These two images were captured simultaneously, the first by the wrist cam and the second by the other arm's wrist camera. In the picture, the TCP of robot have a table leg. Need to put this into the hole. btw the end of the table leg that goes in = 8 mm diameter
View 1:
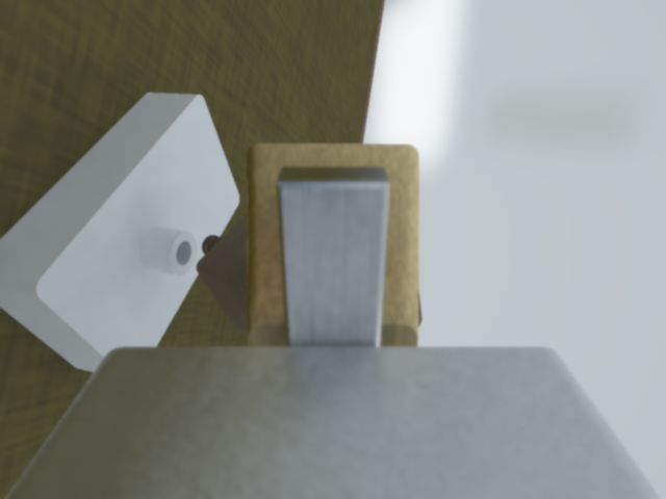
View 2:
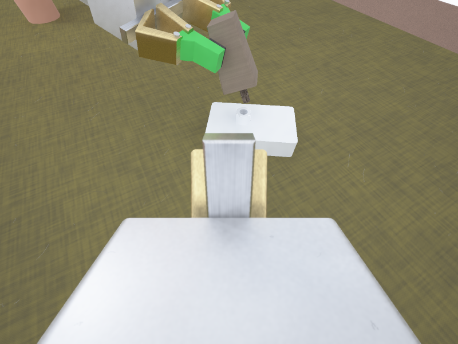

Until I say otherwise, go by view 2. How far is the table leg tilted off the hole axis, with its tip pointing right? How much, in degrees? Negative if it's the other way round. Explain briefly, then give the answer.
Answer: Tip at [246, 101]
50 mm back along its center line: [231, 52]
If it were straight, that would be at [250, 52]
The difference has a component of 18.8 px left
At about 1.13 px/mm, that's 18.8 / 1.13 = 16.6 mm
Its tail end leans asin(16.6 / 50) = 19° that way, so its tip points right
Answer: 19
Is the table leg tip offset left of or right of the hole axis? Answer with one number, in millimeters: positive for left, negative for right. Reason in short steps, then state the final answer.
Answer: Tip at [246, 101], hole at [243, 111]
Gap along the axis ≈ 10.9 mm
Pushed straight in, it lands at [246, 109]
Its miss has a component of 2.3 px right
Scale that way ≈ 0.9 px/mm
Offset = 2.3 / 0.9 = 2.6 mm
Answer: -2.6
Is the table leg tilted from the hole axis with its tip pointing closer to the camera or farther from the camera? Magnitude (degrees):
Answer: 7° closer
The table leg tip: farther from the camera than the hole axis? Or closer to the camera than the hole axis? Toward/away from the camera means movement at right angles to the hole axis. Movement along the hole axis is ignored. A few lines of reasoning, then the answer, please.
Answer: View 2: tip at [246, 101], hole at [243, 111]
View 1: tip at [210, 244], hole at [184, 253]
Let g be the gap along the axis, d the offset away from view 2's camera, and s the offset to the right in view 2
s ≈ 2.5 mm
In view 2 it looks 10.8 mm out along the axis: 0.77 g + 0.64 d = 10.8
In view 1 it looks 8.1 mm out along the axis: 0.84 g - 0.45 d + 0.32 s = 8.1
Solving: g = 10.8 mm, d = 3.9 mm
Answer: Farther
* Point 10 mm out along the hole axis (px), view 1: [208, 256]
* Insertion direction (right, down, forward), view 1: [-0.96, -0.13, 0.25]
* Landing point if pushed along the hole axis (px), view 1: [183, 241]
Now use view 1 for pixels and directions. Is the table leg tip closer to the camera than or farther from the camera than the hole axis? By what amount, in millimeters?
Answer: 1.7 mm closer
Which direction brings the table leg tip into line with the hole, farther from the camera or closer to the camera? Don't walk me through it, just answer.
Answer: Farther
